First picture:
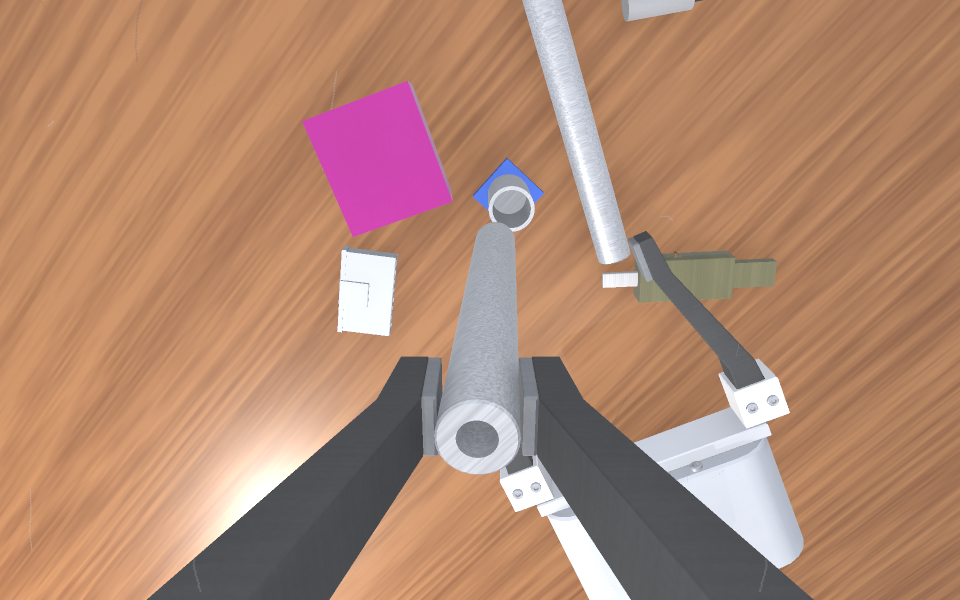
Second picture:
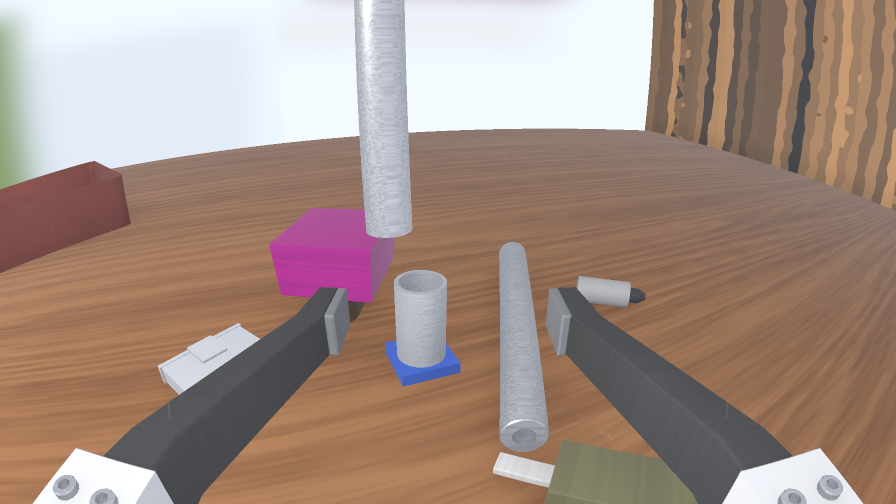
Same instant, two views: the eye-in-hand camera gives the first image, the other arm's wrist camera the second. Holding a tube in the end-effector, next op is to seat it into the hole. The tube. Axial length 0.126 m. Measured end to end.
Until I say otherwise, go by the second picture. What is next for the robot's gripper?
Tilt the tube's tail end 2° right, pivoting on its tip. Shift the tube 9.3 mm right and 3.1 mm away from the camera. Then push it straight in.
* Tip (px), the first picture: [495, 241]
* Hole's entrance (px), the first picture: [511, 209]
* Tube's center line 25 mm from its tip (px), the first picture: [493, 261]
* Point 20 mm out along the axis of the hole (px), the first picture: [514, 221]
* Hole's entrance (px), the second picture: [420, 281]
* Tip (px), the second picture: [389, 229]
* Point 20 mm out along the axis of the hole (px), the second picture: [420, 222]
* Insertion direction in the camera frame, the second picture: [-0.02, 0.92, 0.40]
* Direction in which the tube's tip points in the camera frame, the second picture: [0.02, 0.93, 0.37]
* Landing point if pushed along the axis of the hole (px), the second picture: [391, 286]
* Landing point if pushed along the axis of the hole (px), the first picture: [494, 228]

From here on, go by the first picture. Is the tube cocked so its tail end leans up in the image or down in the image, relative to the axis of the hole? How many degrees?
0°

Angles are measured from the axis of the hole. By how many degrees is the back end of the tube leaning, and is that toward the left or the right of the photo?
3°, toward the left.
